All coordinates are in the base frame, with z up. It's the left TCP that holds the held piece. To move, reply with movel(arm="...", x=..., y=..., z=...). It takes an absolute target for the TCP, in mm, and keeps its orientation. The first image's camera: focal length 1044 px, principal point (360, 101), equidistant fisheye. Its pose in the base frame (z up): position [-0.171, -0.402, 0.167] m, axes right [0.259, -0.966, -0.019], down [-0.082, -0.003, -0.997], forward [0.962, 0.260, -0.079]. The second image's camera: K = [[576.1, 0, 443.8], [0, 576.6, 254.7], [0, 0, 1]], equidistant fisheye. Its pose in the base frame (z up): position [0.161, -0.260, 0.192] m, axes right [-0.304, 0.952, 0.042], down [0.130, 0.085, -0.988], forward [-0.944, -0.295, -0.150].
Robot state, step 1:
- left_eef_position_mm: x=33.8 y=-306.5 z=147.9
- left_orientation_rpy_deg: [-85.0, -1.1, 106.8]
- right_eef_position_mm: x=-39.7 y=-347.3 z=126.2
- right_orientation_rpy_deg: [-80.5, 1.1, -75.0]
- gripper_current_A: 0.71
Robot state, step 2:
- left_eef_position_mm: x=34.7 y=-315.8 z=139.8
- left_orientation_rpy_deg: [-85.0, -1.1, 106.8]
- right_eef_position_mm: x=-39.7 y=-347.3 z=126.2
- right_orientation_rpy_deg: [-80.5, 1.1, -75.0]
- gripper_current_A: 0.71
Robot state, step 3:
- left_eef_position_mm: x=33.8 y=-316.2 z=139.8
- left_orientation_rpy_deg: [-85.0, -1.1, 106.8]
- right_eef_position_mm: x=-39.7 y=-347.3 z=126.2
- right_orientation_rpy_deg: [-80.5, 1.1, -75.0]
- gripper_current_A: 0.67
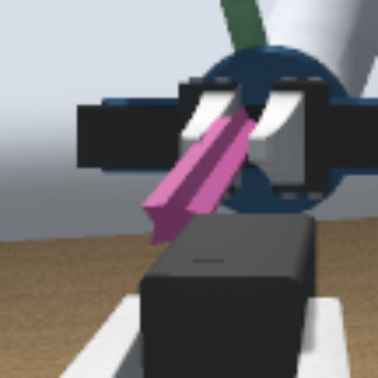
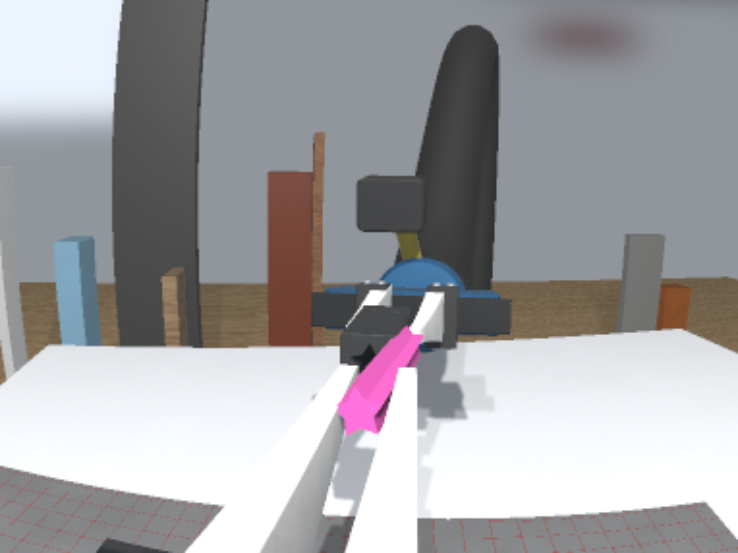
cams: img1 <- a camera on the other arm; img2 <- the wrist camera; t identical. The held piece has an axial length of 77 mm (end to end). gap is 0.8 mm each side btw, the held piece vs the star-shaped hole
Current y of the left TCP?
-316.2 mm
